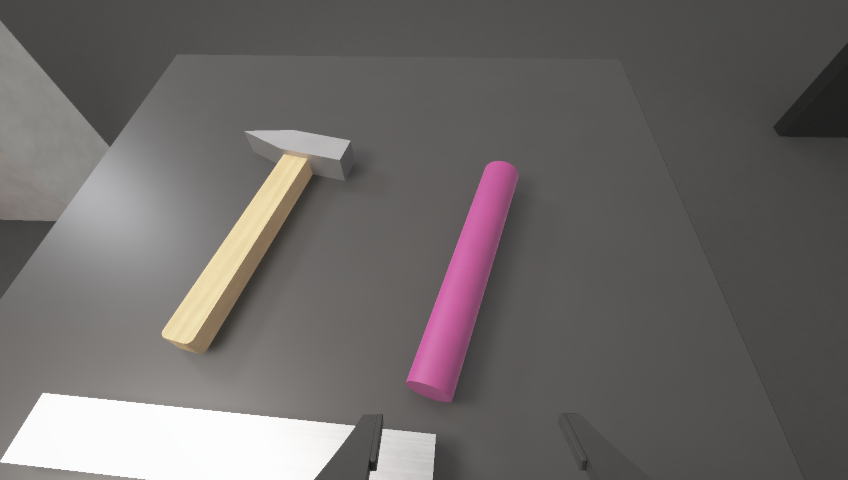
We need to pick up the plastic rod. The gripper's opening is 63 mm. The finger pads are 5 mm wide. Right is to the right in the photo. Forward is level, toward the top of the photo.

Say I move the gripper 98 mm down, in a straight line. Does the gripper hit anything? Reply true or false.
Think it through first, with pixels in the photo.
Path of the gripper's tip: (470, 418) to (455, 453)
Height above the table: 105 mm to 7 mm
After 84 mm, a finger hits the solid steel bar at (395, 453).
Answer: true

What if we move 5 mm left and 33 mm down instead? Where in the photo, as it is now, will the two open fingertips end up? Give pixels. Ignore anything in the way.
(378, 434) and (525, 433)

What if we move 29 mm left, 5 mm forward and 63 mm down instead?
(337, 434) and (463, 433)
